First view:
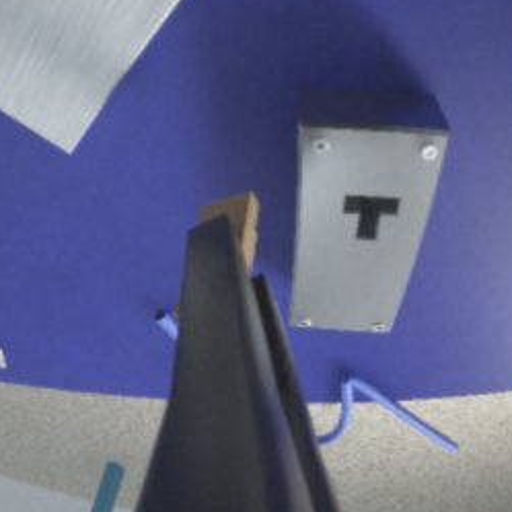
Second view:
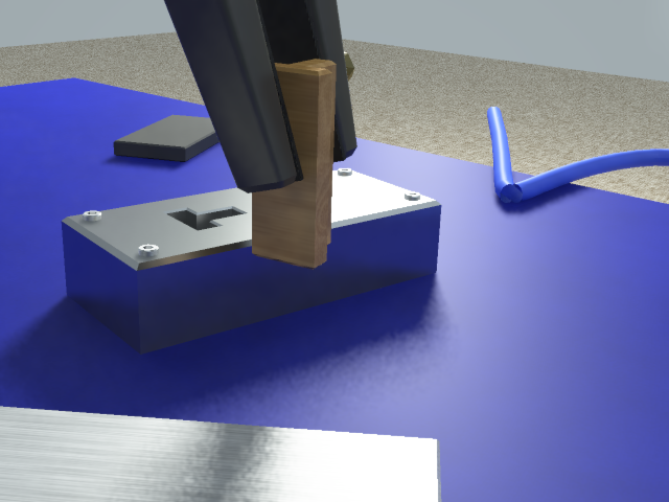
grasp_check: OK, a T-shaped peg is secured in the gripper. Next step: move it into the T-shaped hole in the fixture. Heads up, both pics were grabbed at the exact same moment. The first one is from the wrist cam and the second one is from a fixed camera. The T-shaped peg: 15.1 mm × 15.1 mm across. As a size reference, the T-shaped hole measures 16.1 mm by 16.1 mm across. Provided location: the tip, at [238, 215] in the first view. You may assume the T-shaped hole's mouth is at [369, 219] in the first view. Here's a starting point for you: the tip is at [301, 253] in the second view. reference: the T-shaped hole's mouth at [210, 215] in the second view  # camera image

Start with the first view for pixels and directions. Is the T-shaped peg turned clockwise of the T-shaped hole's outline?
No.

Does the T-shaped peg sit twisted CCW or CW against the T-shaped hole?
It sits twisted 22° CCW.

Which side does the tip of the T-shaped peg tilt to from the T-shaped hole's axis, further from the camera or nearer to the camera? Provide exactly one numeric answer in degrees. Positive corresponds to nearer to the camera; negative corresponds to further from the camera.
0

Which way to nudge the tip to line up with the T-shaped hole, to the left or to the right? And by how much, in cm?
3.82 cm right
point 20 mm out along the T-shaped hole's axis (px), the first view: [374, 272]
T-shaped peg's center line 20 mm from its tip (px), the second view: [303, 161]
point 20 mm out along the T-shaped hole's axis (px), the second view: [209, 134]
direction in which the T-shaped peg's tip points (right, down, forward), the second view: [-0.03, 0.94, 0.34]
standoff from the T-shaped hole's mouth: 0.19 cm
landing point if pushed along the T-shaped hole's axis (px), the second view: [301, 261]
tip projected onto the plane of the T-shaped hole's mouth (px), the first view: [239, 211]

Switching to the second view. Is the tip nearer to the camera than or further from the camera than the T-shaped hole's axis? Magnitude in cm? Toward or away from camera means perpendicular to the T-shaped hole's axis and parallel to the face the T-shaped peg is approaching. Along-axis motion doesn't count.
3.21 cm nearer
